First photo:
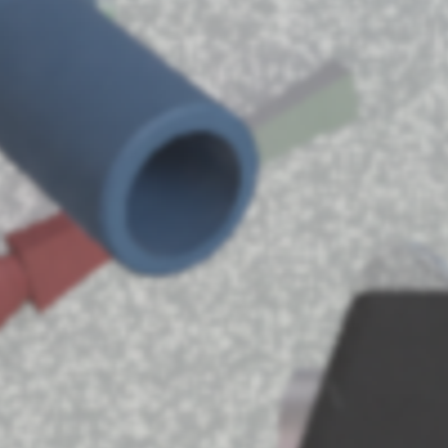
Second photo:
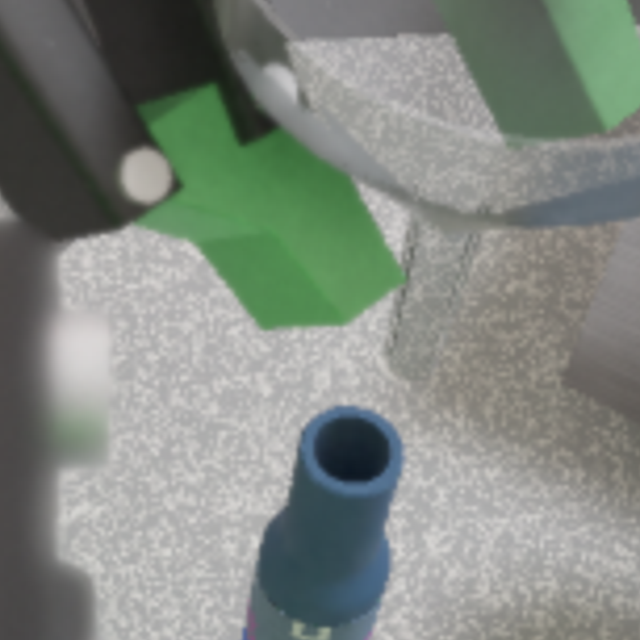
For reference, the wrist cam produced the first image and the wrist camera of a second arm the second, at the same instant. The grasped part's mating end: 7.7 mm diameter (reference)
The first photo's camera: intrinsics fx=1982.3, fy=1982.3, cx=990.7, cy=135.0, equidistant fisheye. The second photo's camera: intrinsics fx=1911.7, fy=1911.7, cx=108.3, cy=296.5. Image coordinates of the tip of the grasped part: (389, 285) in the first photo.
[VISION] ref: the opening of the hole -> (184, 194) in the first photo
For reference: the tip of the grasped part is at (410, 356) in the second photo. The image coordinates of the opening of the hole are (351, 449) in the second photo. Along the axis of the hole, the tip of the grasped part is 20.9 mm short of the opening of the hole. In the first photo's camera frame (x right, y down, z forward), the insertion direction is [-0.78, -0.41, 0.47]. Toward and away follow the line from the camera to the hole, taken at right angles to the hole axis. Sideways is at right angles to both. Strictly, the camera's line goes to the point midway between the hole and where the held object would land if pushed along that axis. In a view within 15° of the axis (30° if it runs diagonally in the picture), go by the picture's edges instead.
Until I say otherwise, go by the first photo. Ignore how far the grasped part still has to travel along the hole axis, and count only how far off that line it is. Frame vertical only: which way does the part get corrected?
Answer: Toward the bottom
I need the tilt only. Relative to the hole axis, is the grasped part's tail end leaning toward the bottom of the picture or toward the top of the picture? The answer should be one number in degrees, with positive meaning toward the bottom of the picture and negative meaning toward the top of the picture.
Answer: 0
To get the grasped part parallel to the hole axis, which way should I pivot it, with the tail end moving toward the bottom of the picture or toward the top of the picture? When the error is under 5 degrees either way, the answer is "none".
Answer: none
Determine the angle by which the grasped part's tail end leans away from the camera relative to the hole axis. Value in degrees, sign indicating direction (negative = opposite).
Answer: +1
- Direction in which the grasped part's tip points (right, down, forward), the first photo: [-0.78, -0.42, 0.46]
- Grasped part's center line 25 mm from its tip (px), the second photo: (445, 225)
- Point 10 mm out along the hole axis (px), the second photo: (362, 406)
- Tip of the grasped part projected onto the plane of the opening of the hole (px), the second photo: (384, 449)
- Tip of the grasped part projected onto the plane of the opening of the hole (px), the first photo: (203, 140)
